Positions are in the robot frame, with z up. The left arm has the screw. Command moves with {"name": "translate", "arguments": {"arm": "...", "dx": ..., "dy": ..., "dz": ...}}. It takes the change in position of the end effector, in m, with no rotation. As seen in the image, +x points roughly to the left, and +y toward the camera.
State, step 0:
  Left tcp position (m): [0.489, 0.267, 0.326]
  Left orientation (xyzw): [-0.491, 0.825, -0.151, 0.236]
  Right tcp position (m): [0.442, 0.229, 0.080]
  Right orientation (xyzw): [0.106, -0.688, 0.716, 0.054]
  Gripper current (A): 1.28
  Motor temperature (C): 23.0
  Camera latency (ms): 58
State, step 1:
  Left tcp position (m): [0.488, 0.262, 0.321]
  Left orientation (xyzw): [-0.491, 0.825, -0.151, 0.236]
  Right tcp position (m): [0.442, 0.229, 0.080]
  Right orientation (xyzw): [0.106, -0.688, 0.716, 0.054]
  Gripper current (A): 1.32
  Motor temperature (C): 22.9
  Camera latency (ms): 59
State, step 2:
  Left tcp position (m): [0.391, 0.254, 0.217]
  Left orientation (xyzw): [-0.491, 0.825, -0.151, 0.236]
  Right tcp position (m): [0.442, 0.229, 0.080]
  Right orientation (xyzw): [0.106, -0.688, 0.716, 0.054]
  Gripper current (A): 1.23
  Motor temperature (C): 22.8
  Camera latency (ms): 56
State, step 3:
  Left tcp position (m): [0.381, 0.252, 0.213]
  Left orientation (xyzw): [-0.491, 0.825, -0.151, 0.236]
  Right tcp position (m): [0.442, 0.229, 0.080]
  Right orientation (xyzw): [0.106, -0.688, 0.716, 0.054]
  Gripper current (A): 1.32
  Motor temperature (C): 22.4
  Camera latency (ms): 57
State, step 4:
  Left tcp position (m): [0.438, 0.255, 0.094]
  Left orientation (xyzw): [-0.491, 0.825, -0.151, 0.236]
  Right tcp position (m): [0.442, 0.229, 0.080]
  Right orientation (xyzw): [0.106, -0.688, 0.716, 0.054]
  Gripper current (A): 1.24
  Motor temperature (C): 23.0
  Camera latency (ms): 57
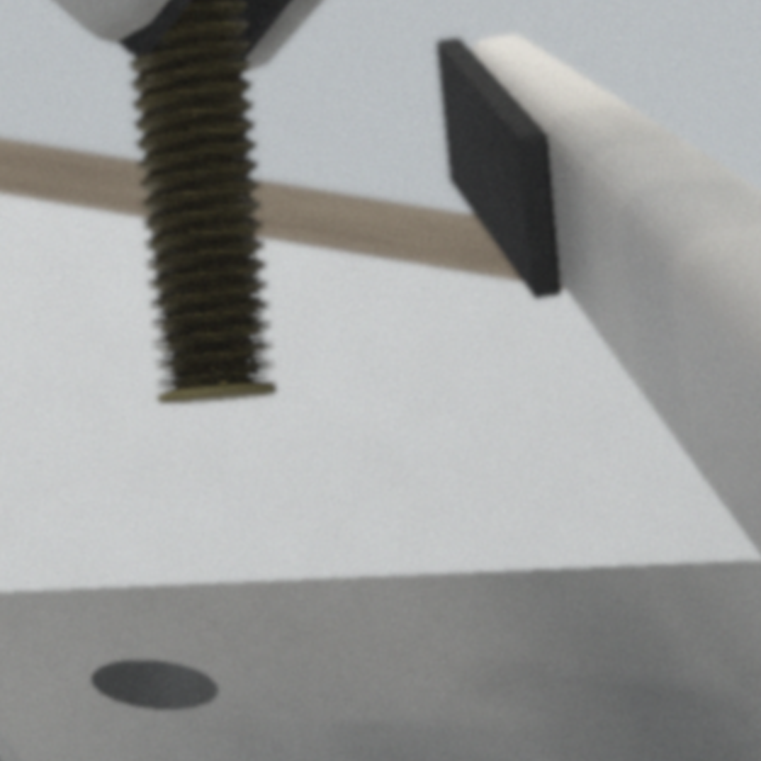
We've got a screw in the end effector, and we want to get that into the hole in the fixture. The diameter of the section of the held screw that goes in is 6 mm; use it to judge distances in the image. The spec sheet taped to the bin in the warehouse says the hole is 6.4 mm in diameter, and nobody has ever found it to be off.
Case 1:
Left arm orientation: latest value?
[-0.491, 0.825, -0.151, 0.236]
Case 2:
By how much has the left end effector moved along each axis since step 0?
[-0.051, -0.012, -0.232]
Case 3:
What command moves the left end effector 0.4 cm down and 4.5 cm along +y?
{"name": "translate", "arguments": {"arm": "left", "dx": 0.000, "dy": 0.045, "dz": -0.004}}
